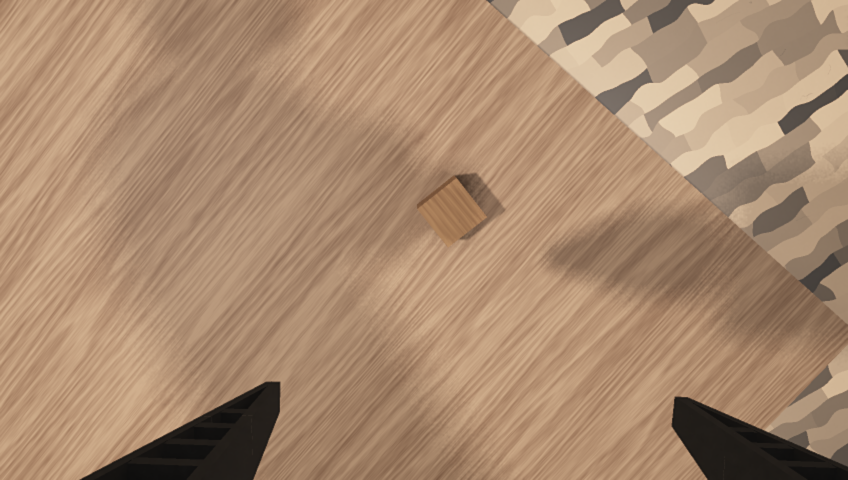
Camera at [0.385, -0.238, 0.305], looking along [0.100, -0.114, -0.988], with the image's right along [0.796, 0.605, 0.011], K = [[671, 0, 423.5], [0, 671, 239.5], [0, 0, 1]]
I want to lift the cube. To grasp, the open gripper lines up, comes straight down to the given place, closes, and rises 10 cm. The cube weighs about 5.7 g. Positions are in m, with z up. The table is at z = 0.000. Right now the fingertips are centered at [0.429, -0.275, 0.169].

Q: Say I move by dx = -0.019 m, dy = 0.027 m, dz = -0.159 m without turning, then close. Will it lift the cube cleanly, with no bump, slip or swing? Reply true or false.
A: false

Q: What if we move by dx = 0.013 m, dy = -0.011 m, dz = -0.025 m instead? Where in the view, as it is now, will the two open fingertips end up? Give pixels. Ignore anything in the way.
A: [317, 420] and [646, 432]

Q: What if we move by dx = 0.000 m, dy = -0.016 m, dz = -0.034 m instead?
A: [271, 395] and [586, 407]

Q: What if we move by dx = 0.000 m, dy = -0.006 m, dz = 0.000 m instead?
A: [263, 418] and [654, 433]

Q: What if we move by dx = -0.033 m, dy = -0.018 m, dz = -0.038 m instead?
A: [169, 321] and [483, 333]

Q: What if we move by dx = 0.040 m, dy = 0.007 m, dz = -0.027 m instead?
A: [444, 423] and [768, 435]

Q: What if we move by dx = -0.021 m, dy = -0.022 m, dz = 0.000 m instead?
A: [140, 417] and [533, 431]

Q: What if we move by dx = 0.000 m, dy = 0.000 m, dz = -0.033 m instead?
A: [305, 348] and [625, 360]

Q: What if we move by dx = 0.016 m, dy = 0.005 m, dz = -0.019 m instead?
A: [361, 389] and [704, 402]
